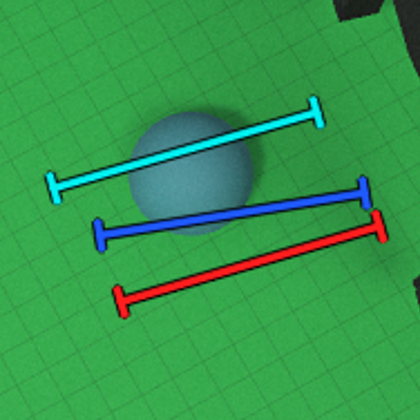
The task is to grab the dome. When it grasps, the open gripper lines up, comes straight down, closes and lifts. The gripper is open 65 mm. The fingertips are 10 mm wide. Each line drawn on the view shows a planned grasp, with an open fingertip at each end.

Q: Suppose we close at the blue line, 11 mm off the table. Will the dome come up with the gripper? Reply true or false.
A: false
